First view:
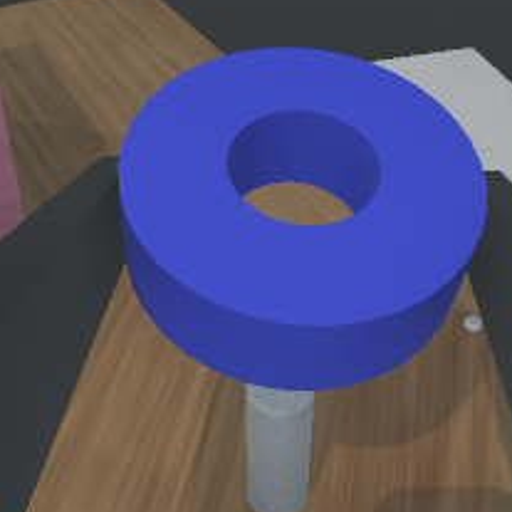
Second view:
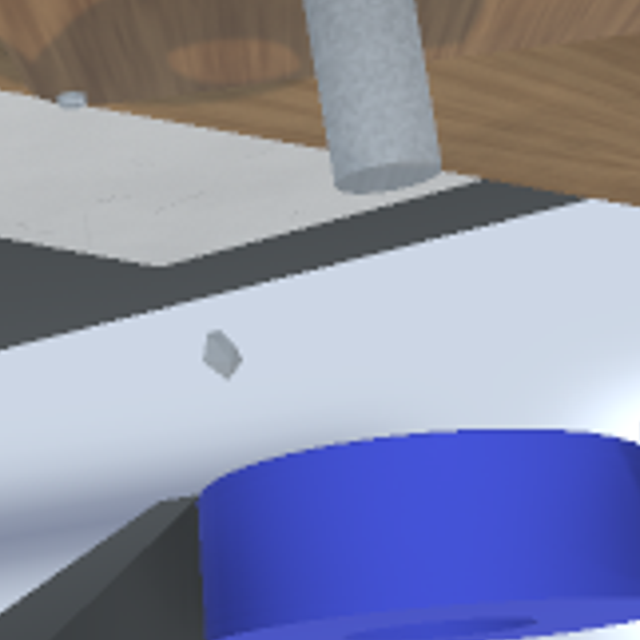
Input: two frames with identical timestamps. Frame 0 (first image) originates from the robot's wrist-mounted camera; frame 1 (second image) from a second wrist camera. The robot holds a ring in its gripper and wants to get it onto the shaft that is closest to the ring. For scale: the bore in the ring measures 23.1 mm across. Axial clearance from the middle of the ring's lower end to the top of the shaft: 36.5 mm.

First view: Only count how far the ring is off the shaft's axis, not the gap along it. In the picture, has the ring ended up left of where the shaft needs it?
No

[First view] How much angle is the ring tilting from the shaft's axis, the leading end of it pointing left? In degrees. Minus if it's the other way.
4

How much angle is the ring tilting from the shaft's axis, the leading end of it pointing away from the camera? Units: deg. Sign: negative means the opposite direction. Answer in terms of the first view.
11

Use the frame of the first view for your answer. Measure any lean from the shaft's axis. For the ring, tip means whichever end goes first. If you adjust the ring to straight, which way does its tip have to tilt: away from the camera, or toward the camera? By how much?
Toward the camera, 11 degrees

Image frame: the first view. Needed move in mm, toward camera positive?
1.3 mm
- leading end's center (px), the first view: (293, 235)
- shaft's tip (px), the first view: (280, 387)
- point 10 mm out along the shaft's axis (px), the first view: (281, 350)
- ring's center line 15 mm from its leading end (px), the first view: (302, 174)
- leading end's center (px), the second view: (427, 486)
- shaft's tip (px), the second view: (388, 178)
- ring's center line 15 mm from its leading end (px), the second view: (438, 610)
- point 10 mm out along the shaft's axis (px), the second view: (402, 262)
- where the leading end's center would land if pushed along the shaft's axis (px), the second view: (376, 183)
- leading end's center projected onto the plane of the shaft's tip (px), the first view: (288, 381)
